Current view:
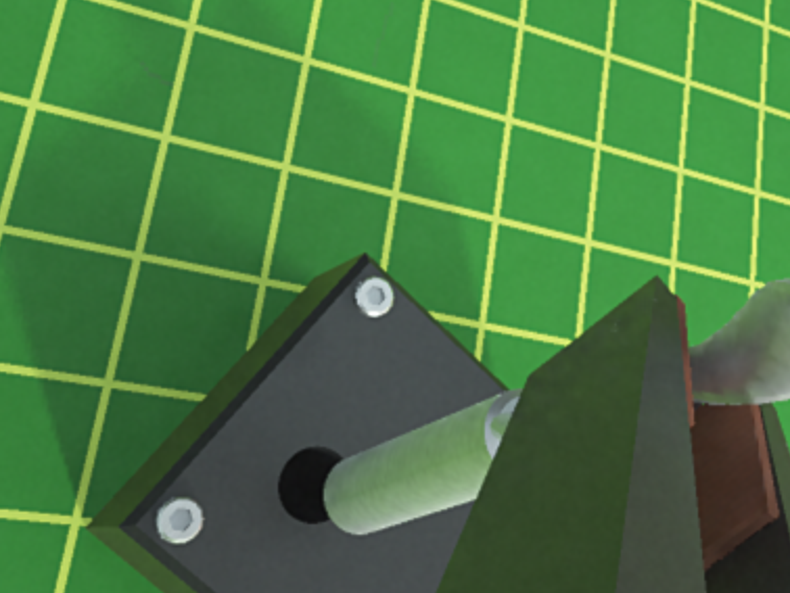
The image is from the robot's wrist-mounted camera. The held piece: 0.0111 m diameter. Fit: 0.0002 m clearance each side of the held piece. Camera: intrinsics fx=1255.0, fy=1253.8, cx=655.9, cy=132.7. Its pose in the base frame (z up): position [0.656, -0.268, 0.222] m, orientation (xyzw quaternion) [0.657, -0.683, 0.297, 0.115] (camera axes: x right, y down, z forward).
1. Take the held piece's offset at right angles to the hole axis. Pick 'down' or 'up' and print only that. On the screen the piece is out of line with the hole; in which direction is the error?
down

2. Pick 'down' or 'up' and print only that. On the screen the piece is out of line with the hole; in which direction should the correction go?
up

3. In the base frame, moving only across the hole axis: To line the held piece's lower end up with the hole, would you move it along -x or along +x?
+x

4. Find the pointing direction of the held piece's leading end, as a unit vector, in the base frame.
[-0.12, 0.10, -0.99]

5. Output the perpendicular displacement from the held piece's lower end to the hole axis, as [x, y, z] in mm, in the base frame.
[2.2, 2.1, 0.0]

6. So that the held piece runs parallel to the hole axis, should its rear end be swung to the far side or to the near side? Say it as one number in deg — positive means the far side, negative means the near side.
-6

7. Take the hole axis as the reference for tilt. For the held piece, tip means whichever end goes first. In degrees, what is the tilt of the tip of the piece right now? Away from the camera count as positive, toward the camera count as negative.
-6°

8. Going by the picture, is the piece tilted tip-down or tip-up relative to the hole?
tip-down

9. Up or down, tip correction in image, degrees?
Up 7°

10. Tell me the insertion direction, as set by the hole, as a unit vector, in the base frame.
[0.00, 0.00, -1.00]

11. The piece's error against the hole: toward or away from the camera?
Away

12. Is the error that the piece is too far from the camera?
Yes

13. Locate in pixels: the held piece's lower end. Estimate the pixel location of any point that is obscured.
[356, 495]

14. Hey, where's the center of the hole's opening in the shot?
[315, 484]

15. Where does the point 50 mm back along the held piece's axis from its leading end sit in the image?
[545, 426]

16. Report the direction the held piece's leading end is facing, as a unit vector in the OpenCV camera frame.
[-0.61, 0.37, 0.70]

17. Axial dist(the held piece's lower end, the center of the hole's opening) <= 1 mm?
No

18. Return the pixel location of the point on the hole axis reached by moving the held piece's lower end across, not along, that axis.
[341, 482]

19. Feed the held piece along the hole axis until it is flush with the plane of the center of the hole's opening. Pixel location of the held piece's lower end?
[329, 497]

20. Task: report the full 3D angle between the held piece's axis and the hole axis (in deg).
9 deg
